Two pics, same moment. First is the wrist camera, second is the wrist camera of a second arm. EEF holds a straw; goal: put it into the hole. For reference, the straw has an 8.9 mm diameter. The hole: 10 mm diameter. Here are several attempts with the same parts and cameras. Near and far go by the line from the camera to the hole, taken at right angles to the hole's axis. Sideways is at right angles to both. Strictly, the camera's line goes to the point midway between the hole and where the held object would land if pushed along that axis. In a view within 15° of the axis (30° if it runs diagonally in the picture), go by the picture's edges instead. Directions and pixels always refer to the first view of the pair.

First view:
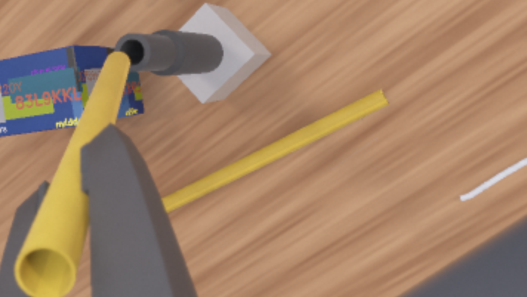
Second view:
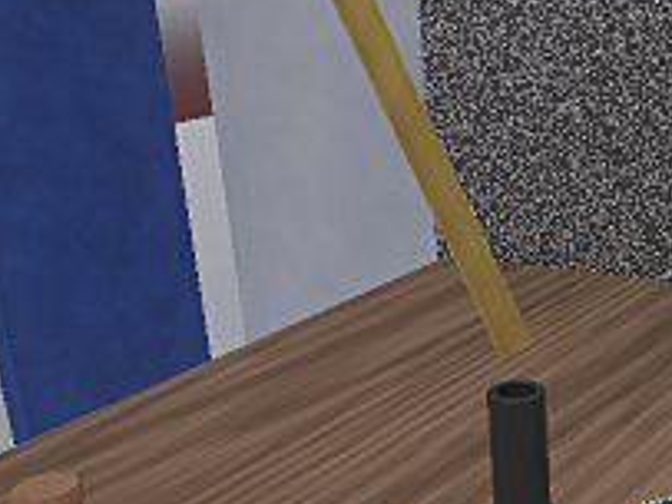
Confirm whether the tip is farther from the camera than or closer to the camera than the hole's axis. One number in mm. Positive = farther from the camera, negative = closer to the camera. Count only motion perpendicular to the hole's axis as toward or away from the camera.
1.8
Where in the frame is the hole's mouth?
[132, 52]

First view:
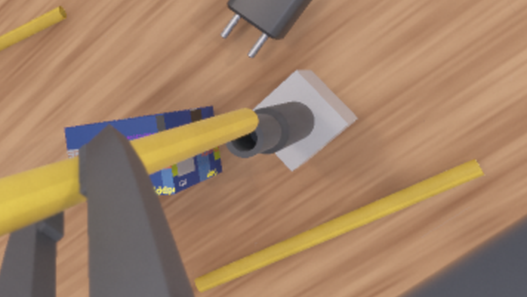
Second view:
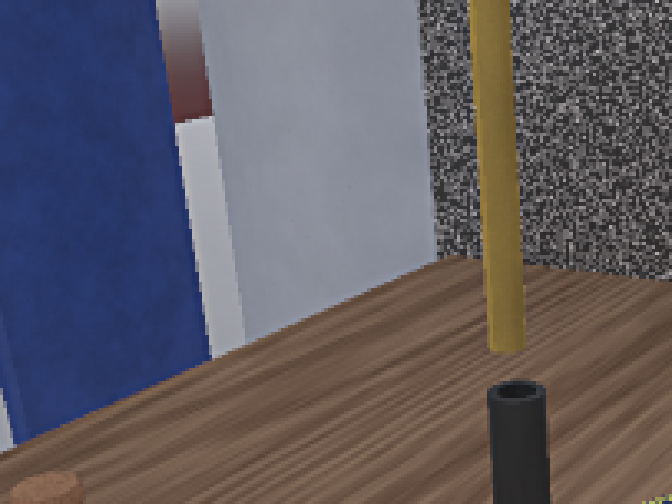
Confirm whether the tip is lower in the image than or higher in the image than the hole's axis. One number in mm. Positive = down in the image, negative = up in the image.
-7.7
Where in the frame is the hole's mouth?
[243, 138]

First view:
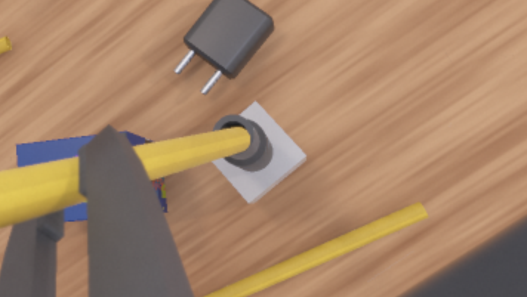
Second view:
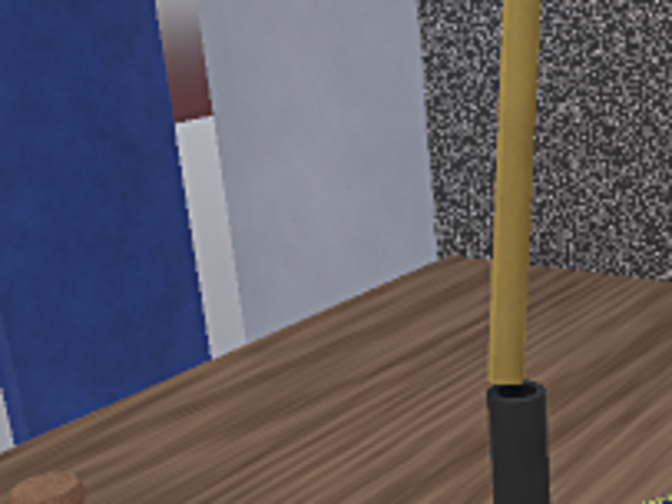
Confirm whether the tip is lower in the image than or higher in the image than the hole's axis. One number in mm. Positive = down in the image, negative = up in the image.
2.0
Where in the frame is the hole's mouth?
[233, 134]

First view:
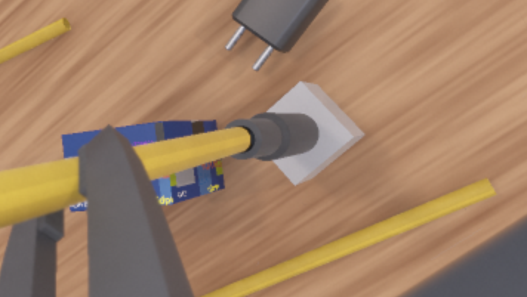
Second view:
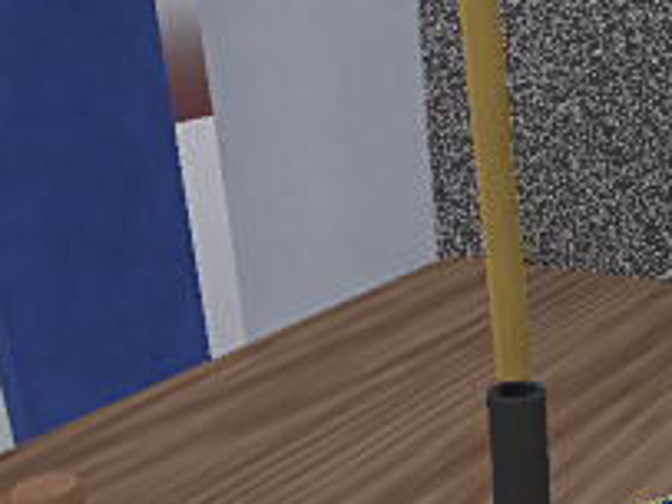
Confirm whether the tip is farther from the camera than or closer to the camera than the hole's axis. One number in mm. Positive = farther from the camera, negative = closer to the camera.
0.0
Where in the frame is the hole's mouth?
[241, 139]

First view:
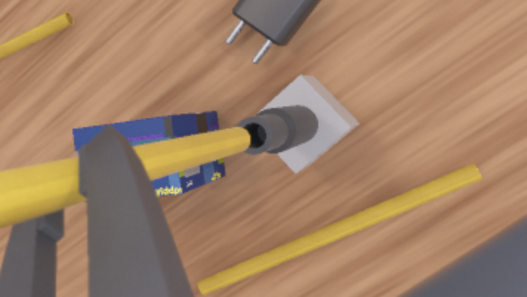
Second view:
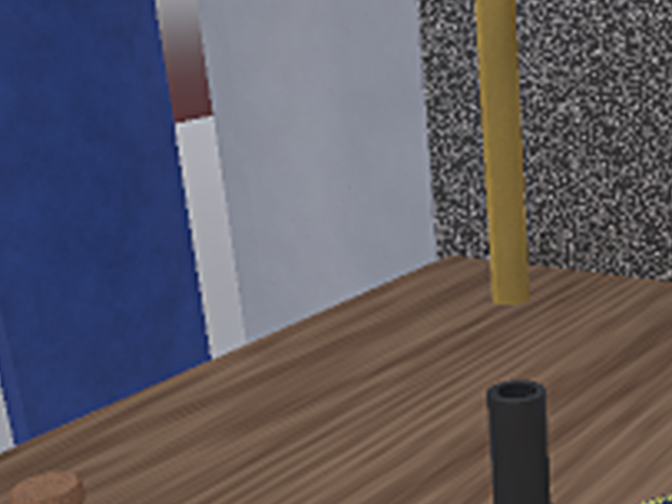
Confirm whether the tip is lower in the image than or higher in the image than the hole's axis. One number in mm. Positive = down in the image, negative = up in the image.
0.0
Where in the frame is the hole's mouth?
[253, 135]

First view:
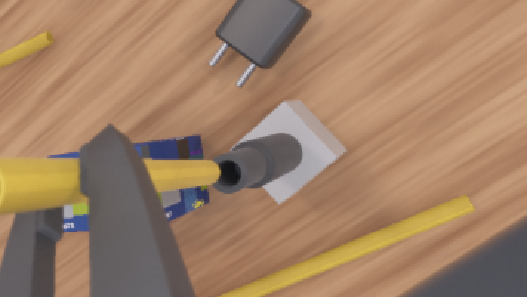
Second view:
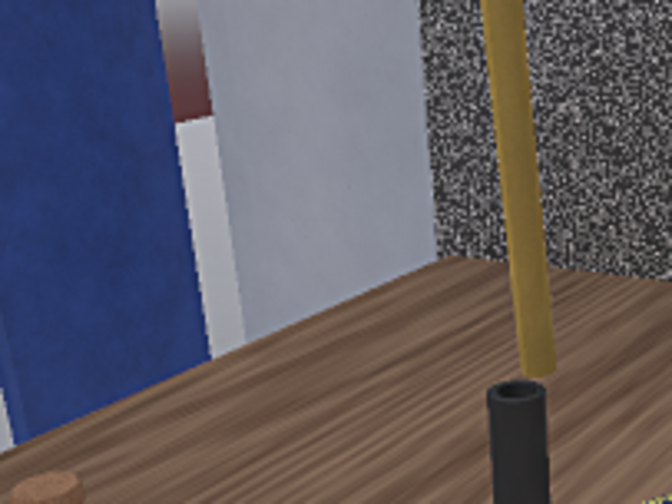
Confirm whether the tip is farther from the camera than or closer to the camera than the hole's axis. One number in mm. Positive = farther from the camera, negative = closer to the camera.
5.4
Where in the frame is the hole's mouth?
[227, 173]
